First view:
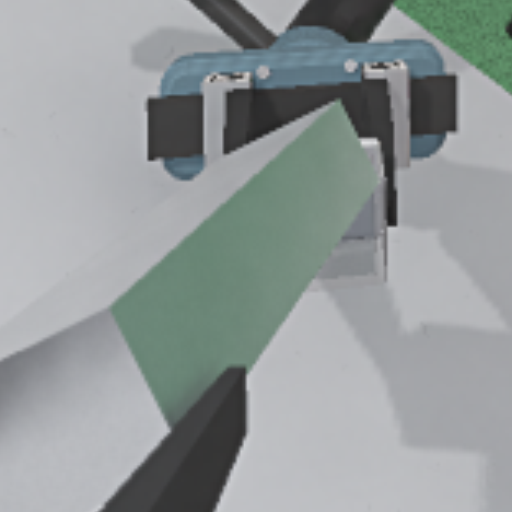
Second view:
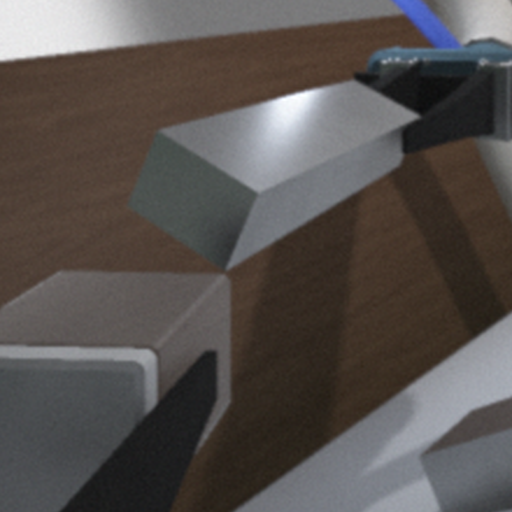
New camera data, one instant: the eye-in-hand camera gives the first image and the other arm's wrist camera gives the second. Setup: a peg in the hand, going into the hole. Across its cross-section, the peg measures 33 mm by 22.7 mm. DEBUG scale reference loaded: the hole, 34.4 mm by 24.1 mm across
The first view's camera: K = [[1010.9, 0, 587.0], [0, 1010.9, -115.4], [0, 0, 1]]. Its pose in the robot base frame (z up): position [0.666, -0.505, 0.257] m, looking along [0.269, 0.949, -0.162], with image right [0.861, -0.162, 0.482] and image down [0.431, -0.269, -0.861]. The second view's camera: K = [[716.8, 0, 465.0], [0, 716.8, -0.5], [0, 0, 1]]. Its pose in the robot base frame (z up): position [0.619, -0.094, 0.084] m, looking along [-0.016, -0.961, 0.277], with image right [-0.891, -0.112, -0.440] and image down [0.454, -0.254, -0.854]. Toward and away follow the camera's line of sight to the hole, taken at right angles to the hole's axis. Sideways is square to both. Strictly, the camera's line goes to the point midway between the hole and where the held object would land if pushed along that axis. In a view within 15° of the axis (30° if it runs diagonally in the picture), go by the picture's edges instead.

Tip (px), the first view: (299, 169)
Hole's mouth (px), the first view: (310, 236)
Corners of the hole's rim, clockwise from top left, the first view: (241, 198), (374, 186), (376, 274), (244, 288)
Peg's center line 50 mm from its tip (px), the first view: (225, 245)
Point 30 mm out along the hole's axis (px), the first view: (306, 280)
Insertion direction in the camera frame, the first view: [-0.23, -0.01, 0.97]
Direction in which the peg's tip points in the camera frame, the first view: [0.01, -0.02, 1.00]
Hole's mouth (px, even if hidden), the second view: (141, 339)
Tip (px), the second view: (190, 199)
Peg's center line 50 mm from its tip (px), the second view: (291, 157)
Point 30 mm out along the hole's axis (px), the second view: (197, 286)
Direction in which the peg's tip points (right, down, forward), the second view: [-0.28, 0.00, -0.96]
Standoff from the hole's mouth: 23.0 mm
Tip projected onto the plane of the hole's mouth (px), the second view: (146, 228)
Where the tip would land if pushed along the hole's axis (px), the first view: (303, 145)

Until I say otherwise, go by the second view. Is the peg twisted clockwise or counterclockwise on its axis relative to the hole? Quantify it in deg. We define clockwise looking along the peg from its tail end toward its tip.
Counterclockwise, 25°

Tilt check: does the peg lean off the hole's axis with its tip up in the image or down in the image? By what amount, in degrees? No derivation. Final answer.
Up, 9°

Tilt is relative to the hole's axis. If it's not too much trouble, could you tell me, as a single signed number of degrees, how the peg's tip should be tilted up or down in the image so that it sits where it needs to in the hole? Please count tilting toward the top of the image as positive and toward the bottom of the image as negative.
-9°

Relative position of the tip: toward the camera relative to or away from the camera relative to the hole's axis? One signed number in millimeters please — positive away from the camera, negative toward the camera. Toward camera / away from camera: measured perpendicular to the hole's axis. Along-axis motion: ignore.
-16.6

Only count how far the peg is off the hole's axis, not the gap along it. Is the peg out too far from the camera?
No

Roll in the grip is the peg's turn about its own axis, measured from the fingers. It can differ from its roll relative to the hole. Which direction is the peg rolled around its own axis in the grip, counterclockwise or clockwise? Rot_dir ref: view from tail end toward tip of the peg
Counterclockwise

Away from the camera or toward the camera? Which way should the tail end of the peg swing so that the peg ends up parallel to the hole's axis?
Away

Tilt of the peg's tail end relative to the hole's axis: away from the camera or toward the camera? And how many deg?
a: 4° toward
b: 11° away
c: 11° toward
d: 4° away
c
